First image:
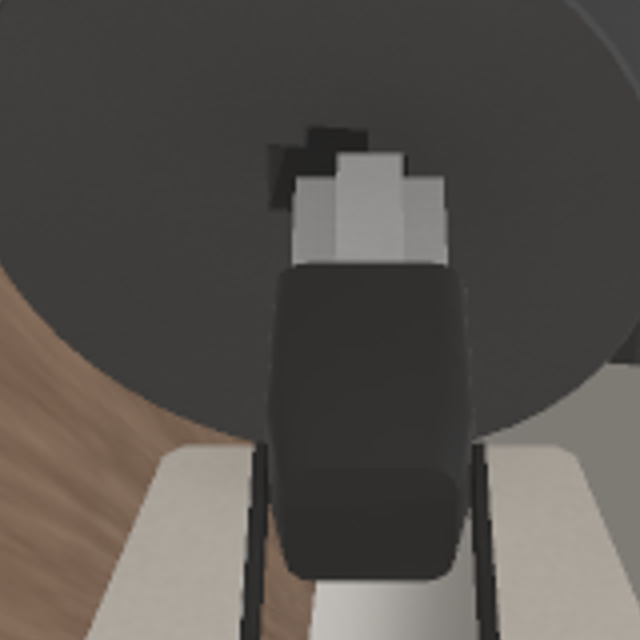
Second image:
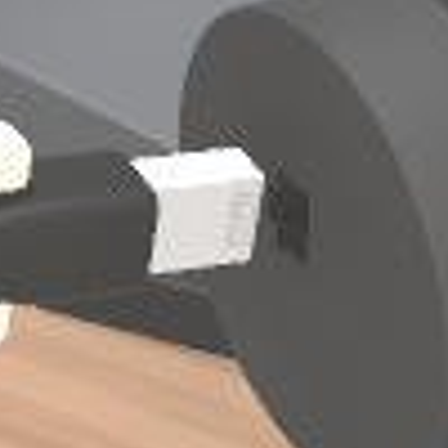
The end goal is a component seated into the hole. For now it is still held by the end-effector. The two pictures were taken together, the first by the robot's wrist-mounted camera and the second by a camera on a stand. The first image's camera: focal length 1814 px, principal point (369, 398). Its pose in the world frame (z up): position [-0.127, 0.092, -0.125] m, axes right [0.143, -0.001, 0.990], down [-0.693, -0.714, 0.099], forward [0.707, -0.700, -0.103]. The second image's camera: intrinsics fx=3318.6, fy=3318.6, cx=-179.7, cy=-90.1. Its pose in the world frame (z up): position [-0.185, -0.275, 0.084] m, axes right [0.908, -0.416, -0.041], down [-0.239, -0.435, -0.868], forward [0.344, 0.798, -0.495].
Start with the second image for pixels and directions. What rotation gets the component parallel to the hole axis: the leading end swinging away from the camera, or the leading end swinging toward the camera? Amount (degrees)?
Toward, 2°
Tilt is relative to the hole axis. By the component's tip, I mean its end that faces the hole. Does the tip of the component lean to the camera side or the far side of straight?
It leans to the far side, by 2°.
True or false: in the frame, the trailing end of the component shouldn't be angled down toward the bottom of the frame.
False
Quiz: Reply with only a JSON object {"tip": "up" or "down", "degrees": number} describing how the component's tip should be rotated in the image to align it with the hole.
{"tip": "up", "degrees": 9}
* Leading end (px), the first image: (369, 210)
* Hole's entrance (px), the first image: (336, 183)
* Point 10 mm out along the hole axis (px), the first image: (317, 260)
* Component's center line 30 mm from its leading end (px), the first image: (369, 465)
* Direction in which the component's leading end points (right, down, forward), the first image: [0.00, -0.65, 0.76]
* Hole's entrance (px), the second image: (292, 223)
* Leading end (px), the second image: (245, 203)
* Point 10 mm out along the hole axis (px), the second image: (219, 246)
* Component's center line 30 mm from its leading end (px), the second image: (14, 233)
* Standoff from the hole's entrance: 5.4 mm
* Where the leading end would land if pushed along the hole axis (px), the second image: (285, 191)
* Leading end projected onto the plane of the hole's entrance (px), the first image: (378, 169)
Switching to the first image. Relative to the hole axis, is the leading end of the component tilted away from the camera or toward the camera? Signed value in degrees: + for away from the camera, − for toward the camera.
5
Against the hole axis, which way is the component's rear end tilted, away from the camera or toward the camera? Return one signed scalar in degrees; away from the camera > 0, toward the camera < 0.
-5
